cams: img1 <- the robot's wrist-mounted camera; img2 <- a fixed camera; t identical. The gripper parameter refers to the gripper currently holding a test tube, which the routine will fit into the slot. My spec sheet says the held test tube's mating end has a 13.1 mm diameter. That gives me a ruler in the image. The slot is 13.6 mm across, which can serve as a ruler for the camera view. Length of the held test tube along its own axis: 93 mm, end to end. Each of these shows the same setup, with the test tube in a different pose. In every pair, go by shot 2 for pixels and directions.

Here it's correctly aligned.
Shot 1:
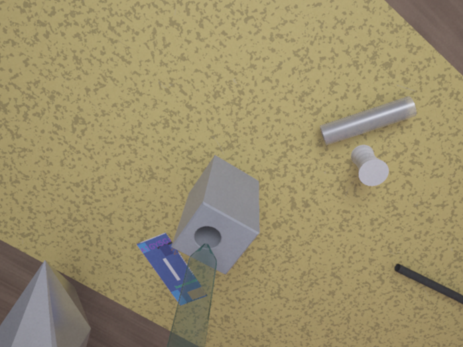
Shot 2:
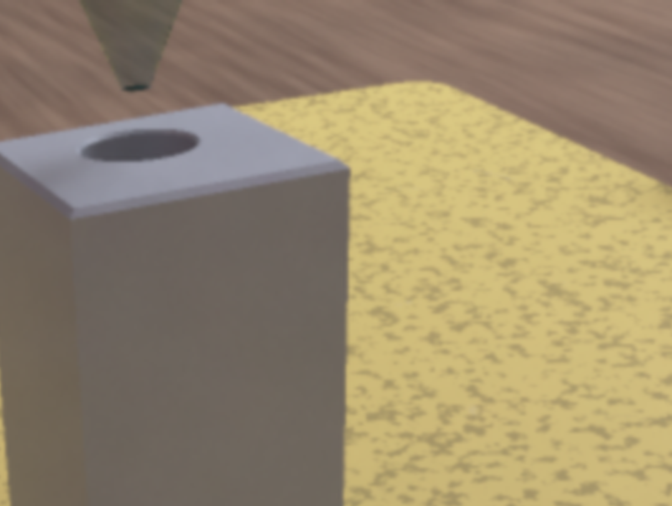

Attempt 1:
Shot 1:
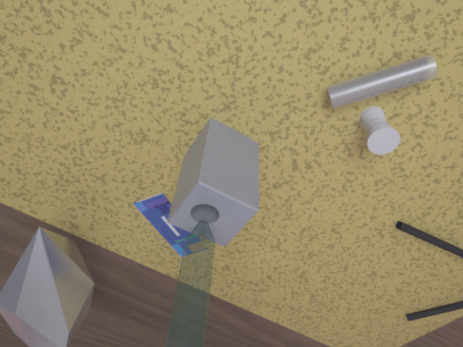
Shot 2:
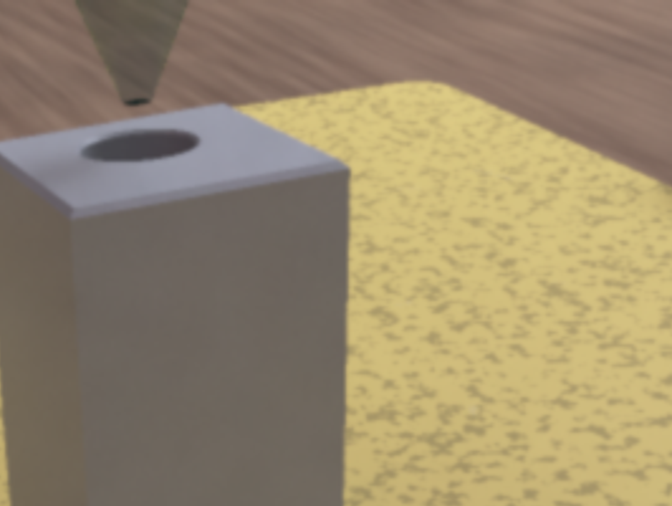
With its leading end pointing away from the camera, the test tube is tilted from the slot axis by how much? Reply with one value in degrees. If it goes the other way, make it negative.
0
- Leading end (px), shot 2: (137, 102)

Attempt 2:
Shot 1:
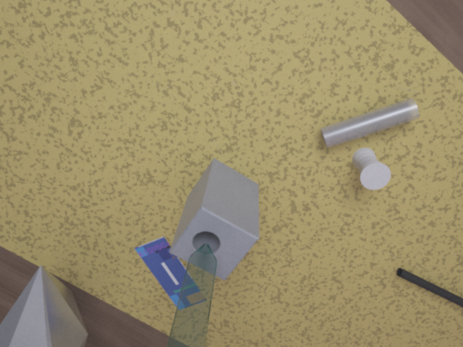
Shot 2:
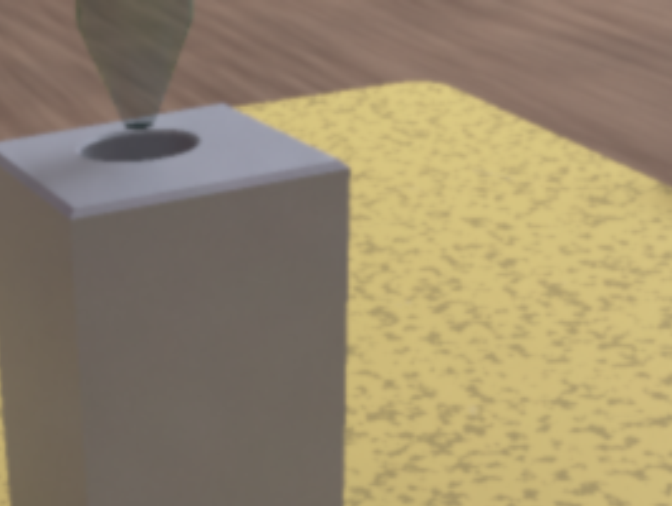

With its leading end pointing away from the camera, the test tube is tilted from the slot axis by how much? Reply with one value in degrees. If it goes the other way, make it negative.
0
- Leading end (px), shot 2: (139, 125)
